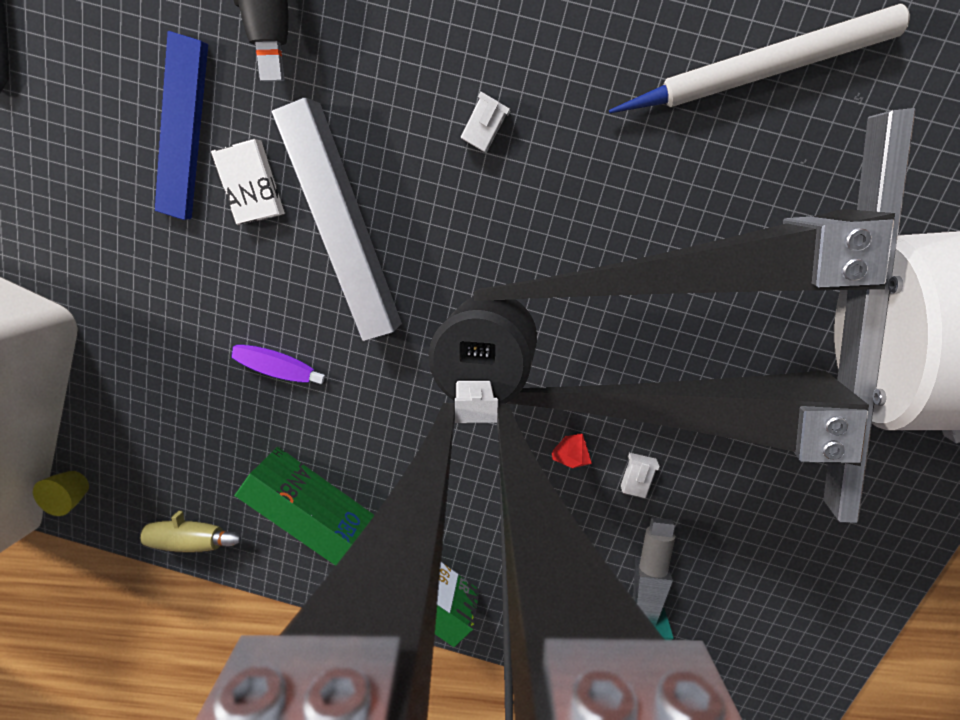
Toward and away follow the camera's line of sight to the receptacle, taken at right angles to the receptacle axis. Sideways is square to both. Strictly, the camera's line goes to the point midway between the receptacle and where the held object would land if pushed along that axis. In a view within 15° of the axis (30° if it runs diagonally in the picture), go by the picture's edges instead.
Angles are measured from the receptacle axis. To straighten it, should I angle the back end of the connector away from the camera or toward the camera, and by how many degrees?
Away from the camera, 6 degrees

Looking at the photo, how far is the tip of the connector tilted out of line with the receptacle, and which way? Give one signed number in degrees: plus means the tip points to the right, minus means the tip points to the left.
-11°

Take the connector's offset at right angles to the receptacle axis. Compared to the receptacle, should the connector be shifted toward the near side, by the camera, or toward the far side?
Toward the near side, 11.1 mm.

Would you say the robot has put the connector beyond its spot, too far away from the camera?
Yes
